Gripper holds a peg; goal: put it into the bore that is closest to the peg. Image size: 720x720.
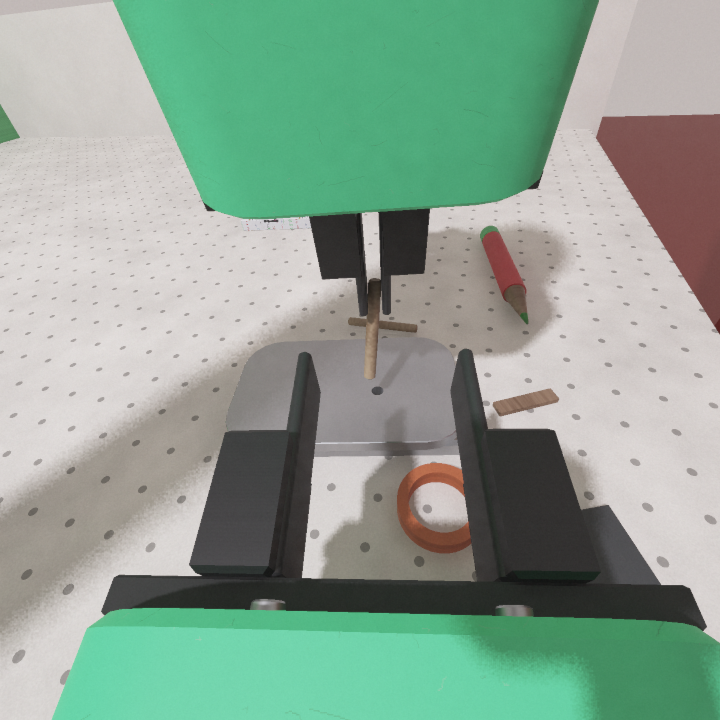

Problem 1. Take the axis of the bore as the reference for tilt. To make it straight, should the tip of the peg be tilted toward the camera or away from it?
The tip should be tilted 14° away from the camera.
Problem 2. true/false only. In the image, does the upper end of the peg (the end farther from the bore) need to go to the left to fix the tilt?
true
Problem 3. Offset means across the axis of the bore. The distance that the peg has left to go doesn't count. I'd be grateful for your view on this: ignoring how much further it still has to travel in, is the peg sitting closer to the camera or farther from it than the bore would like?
closer
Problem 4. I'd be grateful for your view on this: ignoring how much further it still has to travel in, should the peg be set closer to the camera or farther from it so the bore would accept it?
farther
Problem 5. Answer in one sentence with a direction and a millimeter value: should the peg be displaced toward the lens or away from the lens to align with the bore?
It should be displaced 7.6 mm away from the lens.
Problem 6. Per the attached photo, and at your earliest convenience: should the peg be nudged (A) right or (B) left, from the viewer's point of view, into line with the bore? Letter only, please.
A
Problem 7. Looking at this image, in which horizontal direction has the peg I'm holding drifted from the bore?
To the left.
